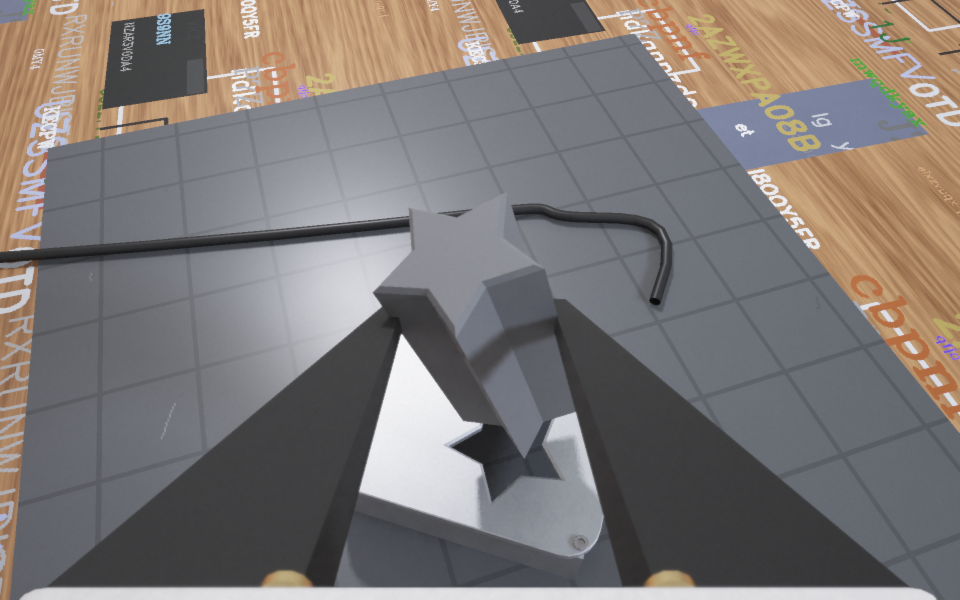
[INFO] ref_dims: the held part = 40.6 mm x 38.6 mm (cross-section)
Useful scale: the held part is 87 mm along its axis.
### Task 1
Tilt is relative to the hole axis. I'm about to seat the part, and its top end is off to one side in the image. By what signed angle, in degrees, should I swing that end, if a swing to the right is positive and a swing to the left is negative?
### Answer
13°
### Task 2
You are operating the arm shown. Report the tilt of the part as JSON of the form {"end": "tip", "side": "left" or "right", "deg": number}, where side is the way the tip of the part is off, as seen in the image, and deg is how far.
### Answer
{"end": "tip", "side": "right", "deg": 13}
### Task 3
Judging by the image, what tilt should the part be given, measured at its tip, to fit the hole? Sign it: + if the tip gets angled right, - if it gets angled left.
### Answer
-13°
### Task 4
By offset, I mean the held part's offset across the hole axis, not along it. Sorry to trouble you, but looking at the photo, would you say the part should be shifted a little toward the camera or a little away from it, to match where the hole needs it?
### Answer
toward
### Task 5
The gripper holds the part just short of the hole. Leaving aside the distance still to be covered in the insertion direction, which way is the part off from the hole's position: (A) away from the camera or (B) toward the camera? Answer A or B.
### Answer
A
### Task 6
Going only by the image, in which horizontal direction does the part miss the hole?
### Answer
Rightward
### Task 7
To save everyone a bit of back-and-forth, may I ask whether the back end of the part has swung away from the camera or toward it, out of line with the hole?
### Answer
Toward
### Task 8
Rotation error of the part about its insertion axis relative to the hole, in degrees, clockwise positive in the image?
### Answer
-17
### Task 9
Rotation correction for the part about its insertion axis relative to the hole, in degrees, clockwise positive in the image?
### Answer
+17
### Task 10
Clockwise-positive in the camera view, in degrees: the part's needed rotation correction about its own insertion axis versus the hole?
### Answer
17°
